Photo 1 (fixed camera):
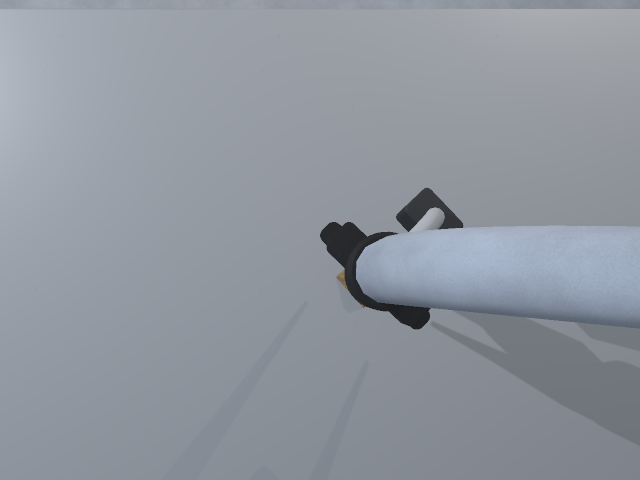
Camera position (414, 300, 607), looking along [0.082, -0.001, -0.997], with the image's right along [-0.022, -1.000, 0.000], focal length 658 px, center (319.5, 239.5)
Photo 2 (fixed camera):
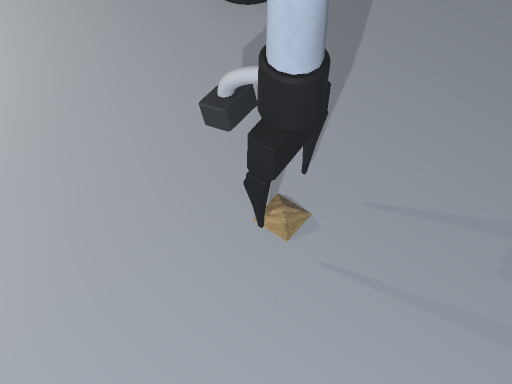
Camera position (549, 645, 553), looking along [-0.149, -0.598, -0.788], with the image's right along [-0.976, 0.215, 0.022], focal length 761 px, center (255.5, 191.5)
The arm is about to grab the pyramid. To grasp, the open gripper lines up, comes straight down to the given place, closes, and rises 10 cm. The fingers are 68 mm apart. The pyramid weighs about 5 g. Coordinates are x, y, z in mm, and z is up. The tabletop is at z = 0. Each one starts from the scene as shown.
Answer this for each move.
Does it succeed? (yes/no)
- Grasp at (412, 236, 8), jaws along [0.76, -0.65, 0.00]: no
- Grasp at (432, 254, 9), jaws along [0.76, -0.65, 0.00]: no
